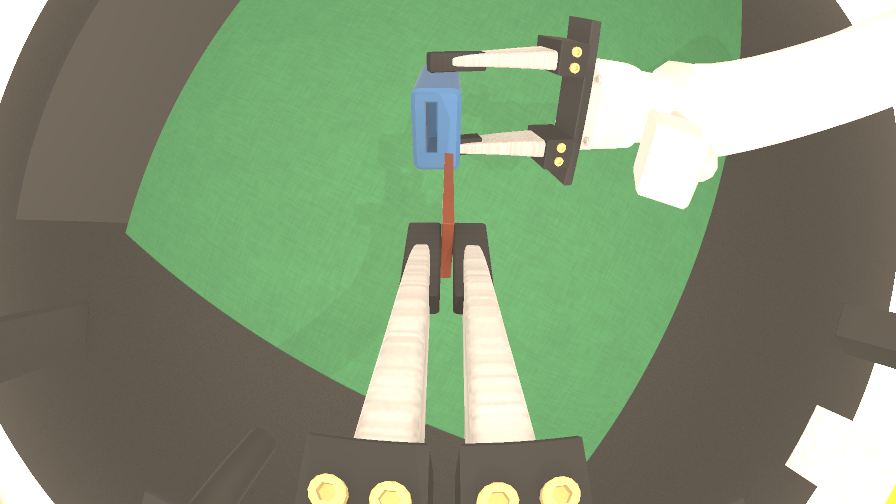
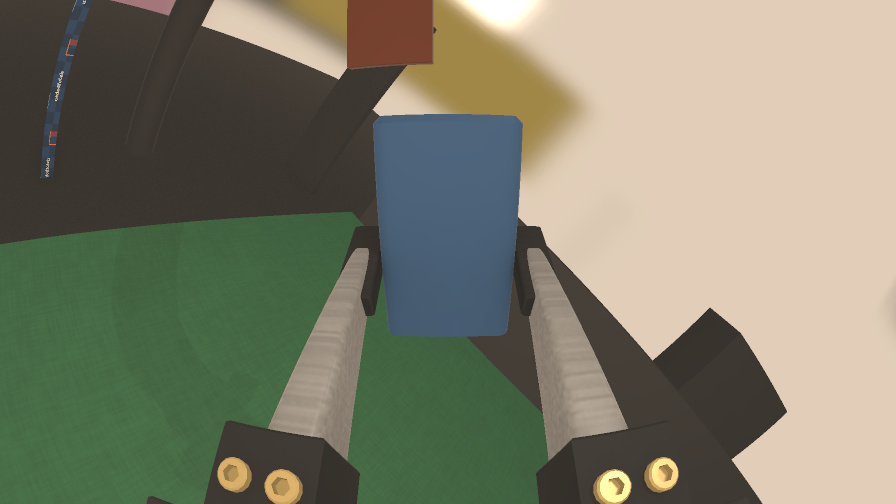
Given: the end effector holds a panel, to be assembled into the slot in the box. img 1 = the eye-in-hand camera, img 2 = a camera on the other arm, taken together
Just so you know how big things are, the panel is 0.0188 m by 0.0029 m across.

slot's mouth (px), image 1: [431, 128]
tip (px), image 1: [447, 177]
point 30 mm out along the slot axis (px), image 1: [426, 165]
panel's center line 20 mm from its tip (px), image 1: [447, 209]
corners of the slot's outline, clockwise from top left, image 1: [425, 102], [436, 102], [436, 152], [426, 152]
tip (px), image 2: [390, 65]
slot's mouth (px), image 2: [453, 114]
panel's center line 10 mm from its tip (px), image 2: [390, 23]
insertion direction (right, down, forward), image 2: [0.00, 0.92, 0.40]
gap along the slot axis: 11 mm
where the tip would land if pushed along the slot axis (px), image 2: [390, 115]
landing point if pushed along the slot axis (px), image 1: [448, 162]
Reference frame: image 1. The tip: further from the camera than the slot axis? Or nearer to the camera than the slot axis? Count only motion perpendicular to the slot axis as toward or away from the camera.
further
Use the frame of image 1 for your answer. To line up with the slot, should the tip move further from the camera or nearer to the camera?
nearer
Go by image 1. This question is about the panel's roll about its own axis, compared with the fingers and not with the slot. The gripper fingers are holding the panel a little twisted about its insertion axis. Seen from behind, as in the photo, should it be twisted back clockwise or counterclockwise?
Counterclockwise
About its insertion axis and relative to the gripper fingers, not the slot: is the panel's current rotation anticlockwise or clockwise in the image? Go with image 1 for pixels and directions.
clockwise
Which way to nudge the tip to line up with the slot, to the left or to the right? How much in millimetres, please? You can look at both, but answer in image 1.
7 mm left
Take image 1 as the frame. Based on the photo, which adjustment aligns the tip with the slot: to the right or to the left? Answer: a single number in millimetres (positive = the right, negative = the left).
-7
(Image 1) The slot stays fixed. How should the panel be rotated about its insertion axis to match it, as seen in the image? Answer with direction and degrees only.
counterclockwise 2 degrees
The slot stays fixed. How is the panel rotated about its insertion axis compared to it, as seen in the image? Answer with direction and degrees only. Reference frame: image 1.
clockwise 2 degrees
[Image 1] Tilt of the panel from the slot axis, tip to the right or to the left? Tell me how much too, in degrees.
0°
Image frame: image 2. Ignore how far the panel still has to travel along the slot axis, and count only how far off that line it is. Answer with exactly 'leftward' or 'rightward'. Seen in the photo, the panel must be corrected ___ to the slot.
rightward
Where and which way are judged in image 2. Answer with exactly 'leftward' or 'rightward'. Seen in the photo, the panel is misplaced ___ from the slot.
leftward
